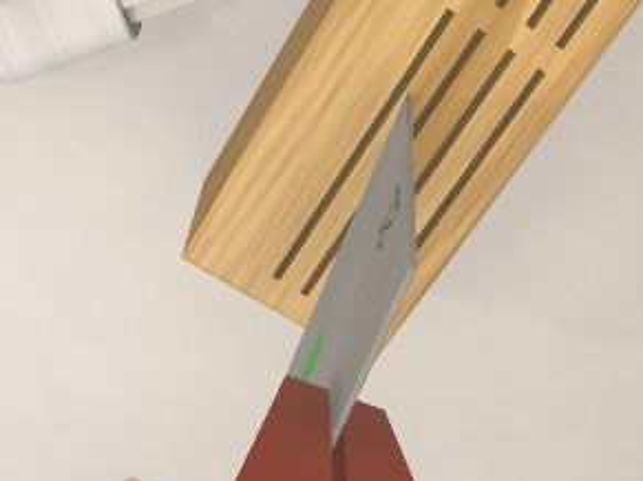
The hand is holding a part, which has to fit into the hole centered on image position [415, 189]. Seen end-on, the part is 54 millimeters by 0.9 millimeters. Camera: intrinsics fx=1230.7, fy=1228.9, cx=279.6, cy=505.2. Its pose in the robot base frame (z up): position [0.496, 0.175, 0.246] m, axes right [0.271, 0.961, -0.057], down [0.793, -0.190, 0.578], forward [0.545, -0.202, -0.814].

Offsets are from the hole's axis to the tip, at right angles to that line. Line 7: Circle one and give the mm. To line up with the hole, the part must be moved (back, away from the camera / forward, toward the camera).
Forward, toward the camera, 7.9 mm

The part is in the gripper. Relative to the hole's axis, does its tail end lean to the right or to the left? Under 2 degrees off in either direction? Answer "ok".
ok

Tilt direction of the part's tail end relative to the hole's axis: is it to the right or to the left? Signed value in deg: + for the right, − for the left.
-1

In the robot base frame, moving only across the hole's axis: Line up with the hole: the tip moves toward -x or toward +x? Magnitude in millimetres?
5.2 mm -x

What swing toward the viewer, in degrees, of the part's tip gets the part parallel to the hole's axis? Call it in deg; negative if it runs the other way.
5

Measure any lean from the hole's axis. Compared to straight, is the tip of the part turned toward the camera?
No

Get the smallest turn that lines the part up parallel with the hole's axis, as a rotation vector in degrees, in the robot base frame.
[0, 5, 0]

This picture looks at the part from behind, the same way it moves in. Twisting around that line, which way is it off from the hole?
Counterclockwise.

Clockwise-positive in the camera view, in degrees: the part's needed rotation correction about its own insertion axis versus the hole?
10°

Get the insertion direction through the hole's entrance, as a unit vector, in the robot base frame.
[0.00, 0.00, -1.00]

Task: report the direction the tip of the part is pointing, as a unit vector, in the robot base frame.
[0.09, 0.00, -1.00]

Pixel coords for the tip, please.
(345, 240)

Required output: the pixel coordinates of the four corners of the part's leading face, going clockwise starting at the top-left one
(403, 100), (408, 102), (295, 364), (290, 362)

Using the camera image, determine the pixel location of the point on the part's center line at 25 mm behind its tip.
(339, 290)

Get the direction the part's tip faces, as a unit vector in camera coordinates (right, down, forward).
[0.08, -0.50, 0.86]

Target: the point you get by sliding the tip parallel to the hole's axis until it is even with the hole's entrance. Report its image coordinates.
(346, 235)

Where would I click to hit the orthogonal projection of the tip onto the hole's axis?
(416, 194)
